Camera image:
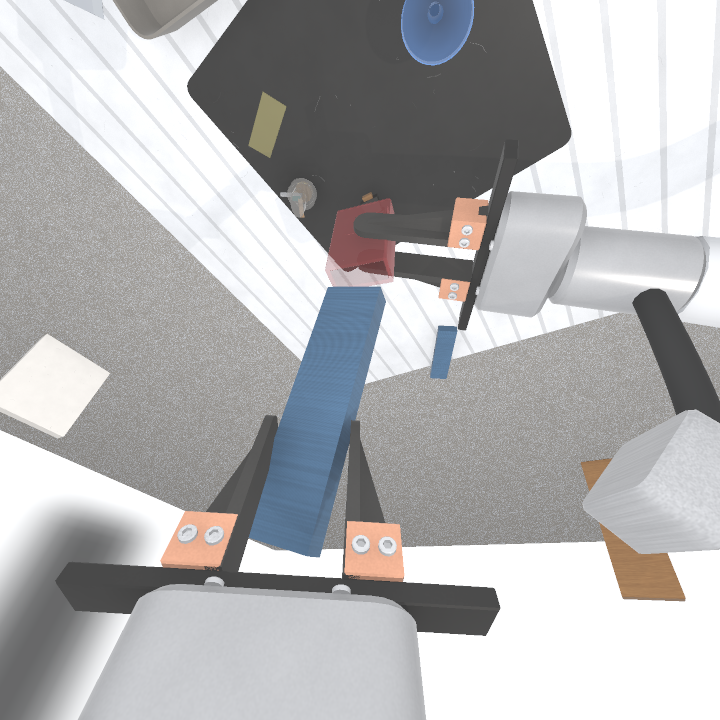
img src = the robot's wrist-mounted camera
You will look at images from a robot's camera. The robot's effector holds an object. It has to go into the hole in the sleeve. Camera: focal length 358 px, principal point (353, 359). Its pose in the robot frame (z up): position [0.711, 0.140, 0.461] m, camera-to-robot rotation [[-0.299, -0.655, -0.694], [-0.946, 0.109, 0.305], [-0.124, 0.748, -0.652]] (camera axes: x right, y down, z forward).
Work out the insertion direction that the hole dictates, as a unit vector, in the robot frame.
[0.12, -0.01, -0.99]

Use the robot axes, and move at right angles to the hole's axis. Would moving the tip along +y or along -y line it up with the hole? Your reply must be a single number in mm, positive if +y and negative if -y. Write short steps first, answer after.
Move right ≈ 0.0 mm, along [-0.39, -0.92, -0.04]
Move to the far side ≈ -0.1 mm, along [-0.91, 0.39, -0.11]
y: 0.0 × -0.92 + -0.1 × 0.39 = 0.0 mm
Answer: 0.0

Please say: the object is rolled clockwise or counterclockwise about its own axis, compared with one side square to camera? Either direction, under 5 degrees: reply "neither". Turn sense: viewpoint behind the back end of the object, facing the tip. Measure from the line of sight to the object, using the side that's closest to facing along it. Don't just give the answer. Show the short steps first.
Across its tip, its midline runs from (331, 294) to (383, 294)
Square to the camera, that would run from (330, 285) to (383, 302)
So it's rolled about 28° counterclockwise
Answer: Counterclockwise

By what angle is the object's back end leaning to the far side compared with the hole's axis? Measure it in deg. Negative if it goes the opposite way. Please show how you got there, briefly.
Tip at (356, 294)
50 mm back along its center line: (332, 373)
If it were straight, that would be at (347, 369)
The difference has a component of 8.3 px to the far side
At about 1.1 px/mm, that's 8.3 / 1.1 = 7.5 mm
Its back end leans asin(7.5 / 50) = 9° that way, so its tip points to the near side
Answer: 9

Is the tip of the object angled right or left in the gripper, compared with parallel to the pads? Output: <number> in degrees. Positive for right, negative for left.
11

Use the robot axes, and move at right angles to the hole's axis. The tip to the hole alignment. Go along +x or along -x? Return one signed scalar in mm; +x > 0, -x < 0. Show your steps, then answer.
Move right ≈ 0.0 mm, along [-0.39, -0.92, -0.04]
Move to the far side ≈ -0.1 mm, along [-0.91, 0.39, -0.11]
x: 0.0 × -0.39 + -0.1 × -0.91 = 0.1 mm
Answer: 0.1

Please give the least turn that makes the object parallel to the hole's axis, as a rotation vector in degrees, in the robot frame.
[11, 5, 1]

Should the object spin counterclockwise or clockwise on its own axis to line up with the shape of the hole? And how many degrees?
Counterclockwise, 2 degrees

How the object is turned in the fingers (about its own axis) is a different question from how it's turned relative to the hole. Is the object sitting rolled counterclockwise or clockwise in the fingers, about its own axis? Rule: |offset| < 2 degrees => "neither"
Counterclockwise

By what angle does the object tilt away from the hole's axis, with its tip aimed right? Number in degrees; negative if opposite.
8

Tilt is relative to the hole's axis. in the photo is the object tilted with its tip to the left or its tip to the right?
right
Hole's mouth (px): (359, 275)
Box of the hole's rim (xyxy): [329, 261, 388, 288]
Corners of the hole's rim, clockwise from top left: (329, 271), (383, 261), (388, 279), (337, 288)
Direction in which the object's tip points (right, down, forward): [0.25, -0.87, 0.43]
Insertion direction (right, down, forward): [0.10, -0.82, 0.56]
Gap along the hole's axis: 14.9 mm
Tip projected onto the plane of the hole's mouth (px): (359, 275)
